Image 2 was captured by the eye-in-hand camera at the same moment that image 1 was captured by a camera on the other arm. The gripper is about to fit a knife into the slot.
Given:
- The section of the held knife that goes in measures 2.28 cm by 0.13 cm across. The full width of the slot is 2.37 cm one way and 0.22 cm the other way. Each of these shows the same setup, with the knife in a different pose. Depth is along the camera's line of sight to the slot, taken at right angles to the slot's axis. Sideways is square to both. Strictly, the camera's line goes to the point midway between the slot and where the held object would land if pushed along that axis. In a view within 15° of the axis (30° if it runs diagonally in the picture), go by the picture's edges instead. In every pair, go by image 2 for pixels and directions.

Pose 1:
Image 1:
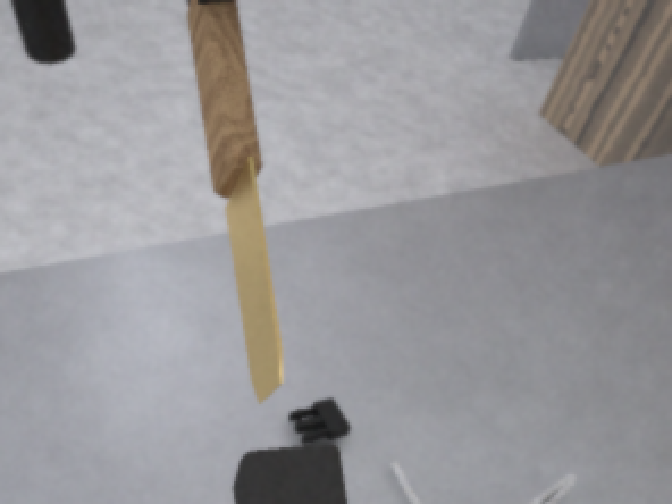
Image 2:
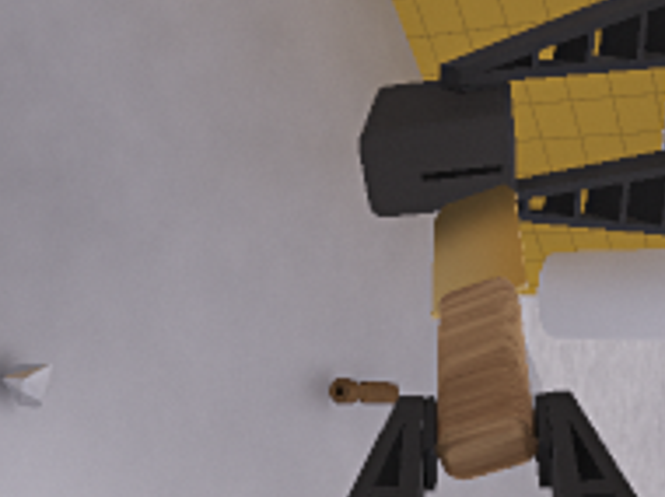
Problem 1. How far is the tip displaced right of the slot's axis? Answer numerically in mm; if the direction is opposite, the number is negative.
4.0
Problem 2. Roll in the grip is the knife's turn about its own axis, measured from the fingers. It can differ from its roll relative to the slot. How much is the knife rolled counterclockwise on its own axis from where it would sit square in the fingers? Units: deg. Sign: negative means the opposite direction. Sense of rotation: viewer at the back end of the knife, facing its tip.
18.2
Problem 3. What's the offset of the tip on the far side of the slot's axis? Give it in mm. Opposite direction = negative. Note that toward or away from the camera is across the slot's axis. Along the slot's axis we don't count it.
-0.5
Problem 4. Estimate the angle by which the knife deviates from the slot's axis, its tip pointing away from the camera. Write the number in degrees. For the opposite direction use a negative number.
-0.8

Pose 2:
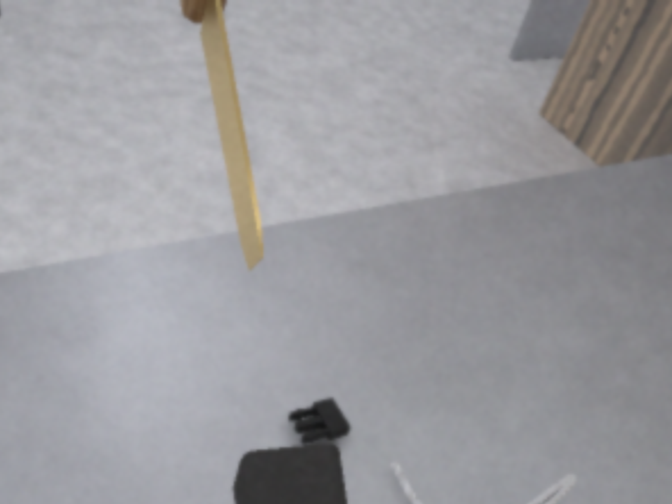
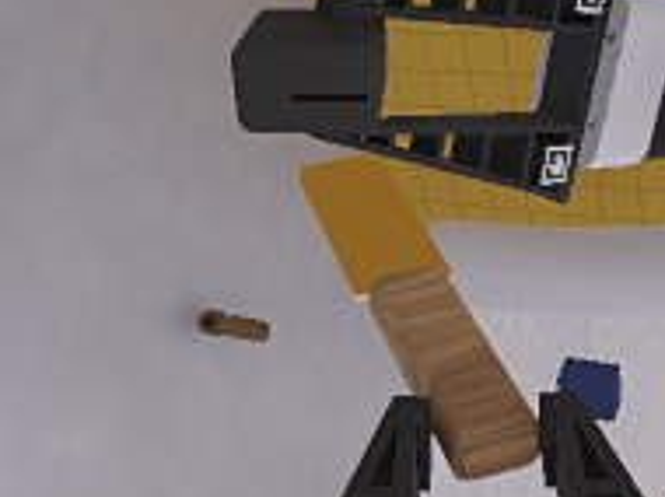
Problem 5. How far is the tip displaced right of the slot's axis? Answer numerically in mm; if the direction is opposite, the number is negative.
6.8
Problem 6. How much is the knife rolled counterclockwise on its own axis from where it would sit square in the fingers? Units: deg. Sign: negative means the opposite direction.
-1.4
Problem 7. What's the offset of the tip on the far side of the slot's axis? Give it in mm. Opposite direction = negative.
-2.6

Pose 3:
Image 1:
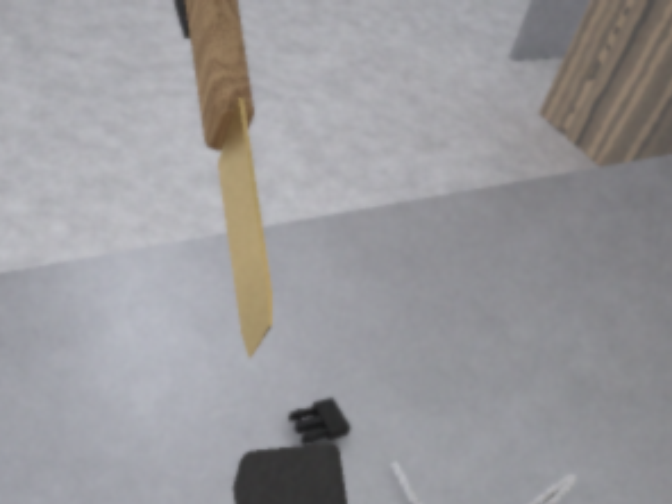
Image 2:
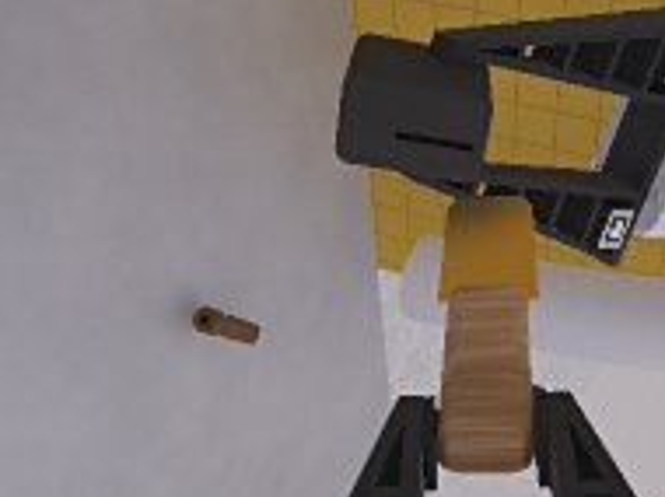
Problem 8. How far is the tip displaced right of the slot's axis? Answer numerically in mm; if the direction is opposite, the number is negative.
15.3
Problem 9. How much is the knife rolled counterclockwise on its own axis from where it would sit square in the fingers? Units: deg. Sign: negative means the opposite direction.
0.0
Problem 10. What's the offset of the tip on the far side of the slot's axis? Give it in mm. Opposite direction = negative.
6.4
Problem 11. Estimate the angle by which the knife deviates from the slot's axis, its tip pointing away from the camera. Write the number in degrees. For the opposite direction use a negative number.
0.4

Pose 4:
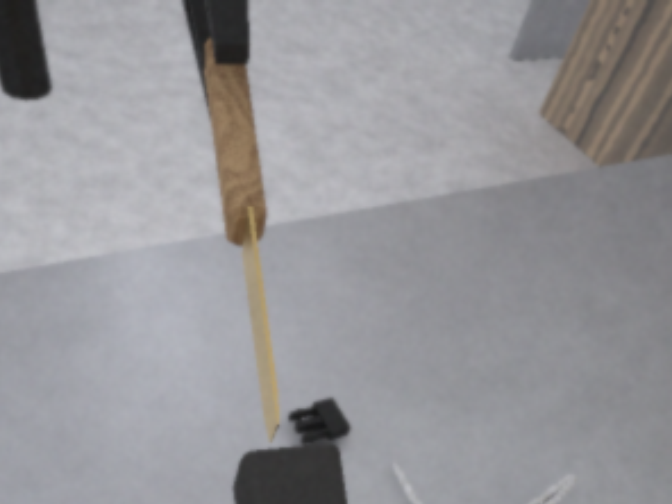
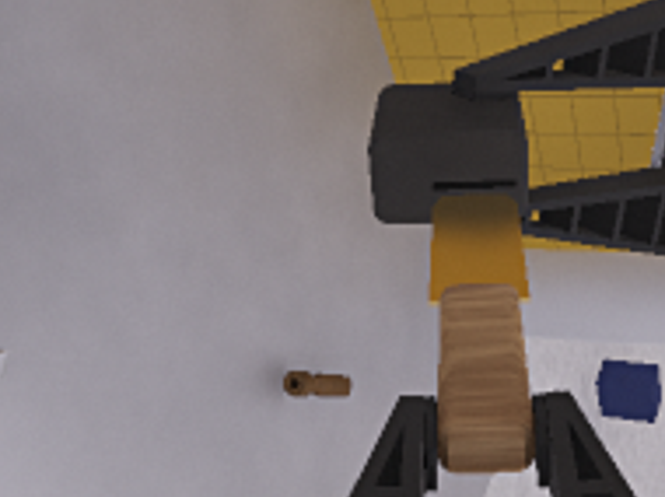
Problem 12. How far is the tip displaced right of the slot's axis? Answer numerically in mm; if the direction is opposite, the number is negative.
0.0
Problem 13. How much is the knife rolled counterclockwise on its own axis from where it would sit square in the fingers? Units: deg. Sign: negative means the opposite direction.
0.0
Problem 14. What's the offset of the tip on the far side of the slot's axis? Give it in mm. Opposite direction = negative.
0.0
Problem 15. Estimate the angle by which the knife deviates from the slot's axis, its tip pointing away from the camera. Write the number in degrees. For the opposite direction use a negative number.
0.0

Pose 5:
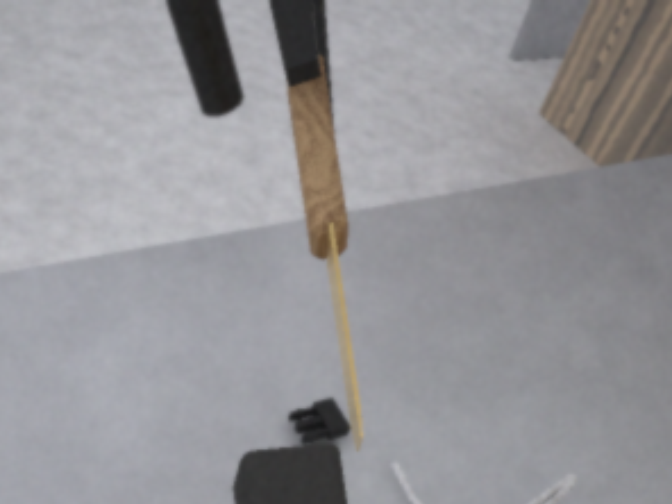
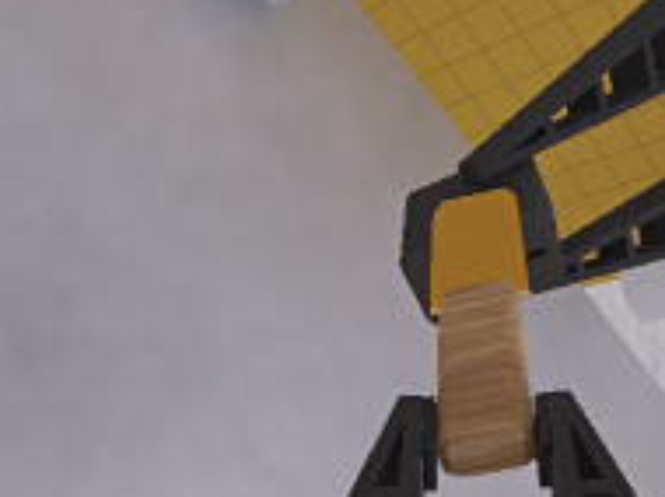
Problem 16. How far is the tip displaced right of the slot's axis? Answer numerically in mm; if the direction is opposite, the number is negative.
-7.7
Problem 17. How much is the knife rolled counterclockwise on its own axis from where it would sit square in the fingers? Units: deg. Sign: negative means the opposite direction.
10.6
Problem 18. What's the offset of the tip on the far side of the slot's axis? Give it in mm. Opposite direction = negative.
-23.1
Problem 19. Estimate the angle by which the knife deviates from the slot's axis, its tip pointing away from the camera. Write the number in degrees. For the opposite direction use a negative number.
0.0
